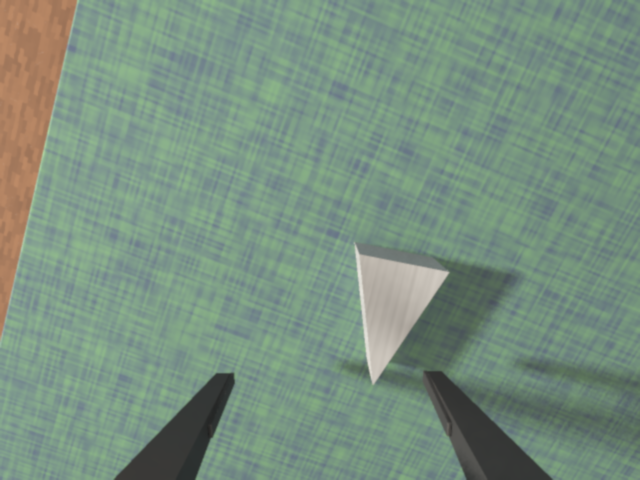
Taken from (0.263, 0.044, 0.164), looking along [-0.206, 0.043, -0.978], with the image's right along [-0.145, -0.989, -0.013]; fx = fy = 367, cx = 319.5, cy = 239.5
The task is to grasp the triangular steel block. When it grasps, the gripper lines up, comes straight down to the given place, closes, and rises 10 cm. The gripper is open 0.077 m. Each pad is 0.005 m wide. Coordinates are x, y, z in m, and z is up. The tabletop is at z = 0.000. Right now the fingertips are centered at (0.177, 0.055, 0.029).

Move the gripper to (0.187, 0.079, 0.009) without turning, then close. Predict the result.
A finger hits the triangular steel block on the way in.

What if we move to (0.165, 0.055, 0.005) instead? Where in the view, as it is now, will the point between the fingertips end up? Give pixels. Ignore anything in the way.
(331, 371)

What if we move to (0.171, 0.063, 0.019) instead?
(311, 377)
